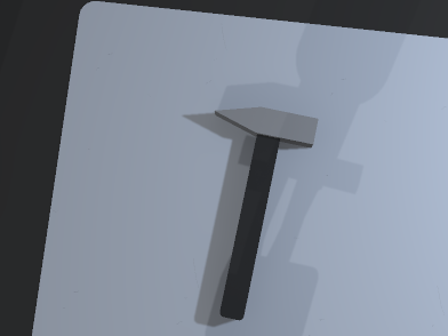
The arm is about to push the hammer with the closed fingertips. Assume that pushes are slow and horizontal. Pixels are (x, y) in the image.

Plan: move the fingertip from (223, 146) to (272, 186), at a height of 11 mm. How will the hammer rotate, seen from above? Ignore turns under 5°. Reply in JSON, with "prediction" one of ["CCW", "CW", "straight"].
{"prediction": "CCW"}
